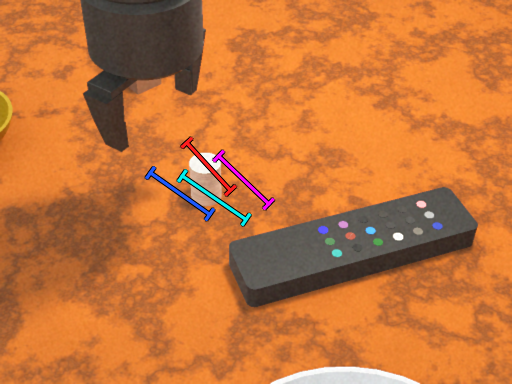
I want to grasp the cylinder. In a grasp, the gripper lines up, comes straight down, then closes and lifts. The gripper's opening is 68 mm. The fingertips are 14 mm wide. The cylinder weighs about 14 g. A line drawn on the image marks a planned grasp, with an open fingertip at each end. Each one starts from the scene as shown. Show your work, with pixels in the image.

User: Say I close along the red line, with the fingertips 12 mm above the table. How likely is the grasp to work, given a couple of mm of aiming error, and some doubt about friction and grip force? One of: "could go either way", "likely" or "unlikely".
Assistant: Open fingertips: [186, 142] and [230, 190]
Way in: clear.
The fingers overlap it by 22 mm from their tips.
They only catch its edge, so the first finger pushes it aside.
Answer: unlikely

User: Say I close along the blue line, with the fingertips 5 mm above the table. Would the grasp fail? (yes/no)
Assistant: Open fingertips: [150, 172] and [209, 214]
Way in: clear.
The fingers overlap it by 29 mm from their tips.
They only catch its edge, so the first finger pushes it aside.
Answer: yes
